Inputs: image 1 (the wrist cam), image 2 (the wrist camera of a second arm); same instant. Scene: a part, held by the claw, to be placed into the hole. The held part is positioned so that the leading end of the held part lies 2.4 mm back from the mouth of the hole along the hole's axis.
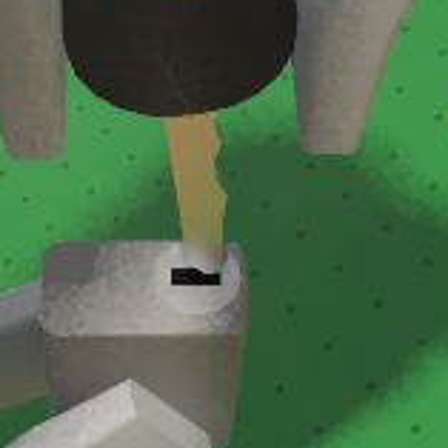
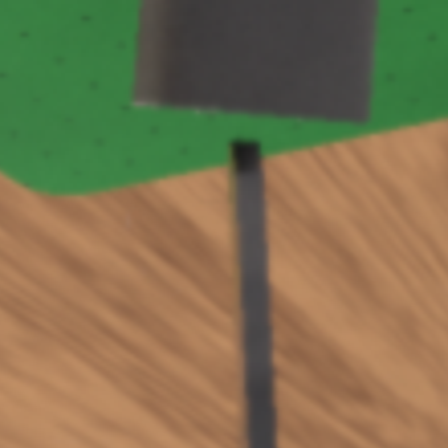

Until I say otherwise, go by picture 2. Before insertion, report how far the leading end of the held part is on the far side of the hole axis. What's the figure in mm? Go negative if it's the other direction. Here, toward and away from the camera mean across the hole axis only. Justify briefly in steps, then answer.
Picture 2: leading end at (243, 141), hole at (246, 114)
Picture 1: leading end at (212, 266), hole at (196, 276)
Let g be the gap along the axis, d the offset away from picture 2's camera, and s the offset to the right in picture 2
s ≈ -0.1 mm
In picture 2 it looks 2.4 mm out along the axis: 1.0 g = 2.4
In picture 1 it looks 2.1 mm across the axis (right is positive): 0.97 d - 0.24 s = 2.1
Solving: g = 2.4 mm, d = 2.1 mm
Answer: 2.1

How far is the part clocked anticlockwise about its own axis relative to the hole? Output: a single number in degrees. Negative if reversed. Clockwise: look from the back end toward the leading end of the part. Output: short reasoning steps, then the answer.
Across its leading end, its midline runs from (228, 141) to (257, 141)
Matched to the hole, that would run from (229, 141) to (257, 141)
So it's rolled about 2° anticlockwise
Answer: 2

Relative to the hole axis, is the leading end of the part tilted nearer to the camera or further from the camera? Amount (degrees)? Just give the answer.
further, 7°

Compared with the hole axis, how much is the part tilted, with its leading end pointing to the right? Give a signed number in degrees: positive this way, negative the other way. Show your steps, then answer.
Leading end at (243, 141)
20 mm back along its center line: (254, 376)
If it were straight, that would be at (225, 373)
The difference has a component of 29.3 px to the right
At about 11.75 px/mm, that's 29.3 / 11.75 = 2.5 mm
Its back end leans asin(2.5 / 20) = 7° that way, so its leading end points to the left
Answer: -7
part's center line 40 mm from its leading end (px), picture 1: (183, 53)
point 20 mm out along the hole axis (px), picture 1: (202, 194)
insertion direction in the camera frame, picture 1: [0.01, 0.56, 0.83]
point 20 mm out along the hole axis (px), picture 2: (228, 349)
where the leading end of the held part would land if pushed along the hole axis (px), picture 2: (245, 113)
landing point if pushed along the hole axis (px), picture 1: (211, 275)

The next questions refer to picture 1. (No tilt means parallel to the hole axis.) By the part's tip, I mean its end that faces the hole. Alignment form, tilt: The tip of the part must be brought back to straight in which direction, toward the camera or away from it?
The tip must be brought back 5° away from the camera.
